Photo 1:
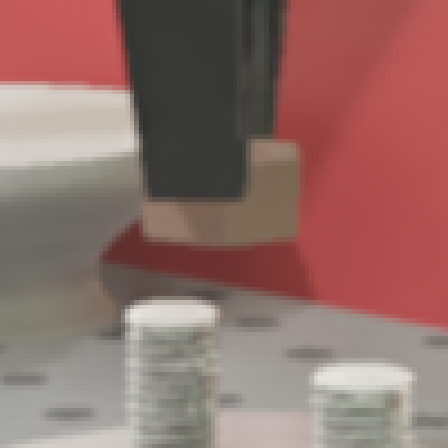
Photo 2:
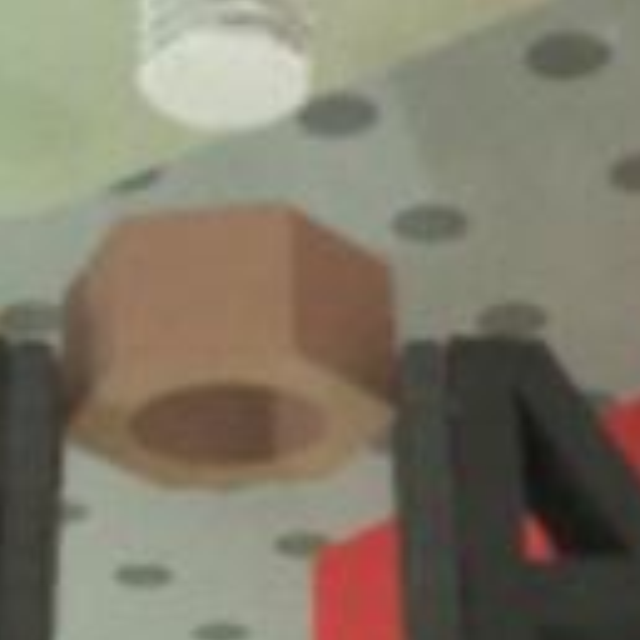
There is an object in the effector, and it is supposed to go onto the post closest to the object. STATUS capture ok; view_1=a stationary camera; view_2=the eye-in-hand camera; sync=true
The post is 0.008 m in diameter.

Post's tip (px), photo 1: (172, 310)
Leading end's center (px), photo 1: (219, 230)
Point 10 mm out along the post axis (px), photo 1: (171, 195)
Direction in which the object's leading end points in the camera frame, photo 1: [0.02, 0.97, 0.25]
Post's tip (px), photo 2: (225, 86)
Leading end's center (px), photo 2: (225, 274)
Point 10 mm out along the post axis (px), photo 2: (225, 294)
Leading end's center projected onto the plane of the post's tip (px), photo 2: (225, 133)
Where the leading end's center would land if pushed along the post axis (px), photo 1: (219, 311)

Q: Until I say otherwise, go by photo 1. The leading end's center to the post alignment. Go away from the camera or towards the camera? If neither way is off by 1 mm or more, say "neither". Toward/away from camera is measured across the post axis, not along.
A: neither

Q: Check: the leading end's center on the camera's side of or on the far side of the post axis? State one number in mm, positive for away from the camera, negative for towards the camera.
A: 0

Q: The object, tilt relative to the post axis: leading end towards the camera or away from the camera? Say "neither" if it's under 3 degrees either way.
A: neither

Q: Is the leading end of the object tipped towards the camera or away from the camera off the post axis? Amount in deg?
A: Towards, 0.7 degrees
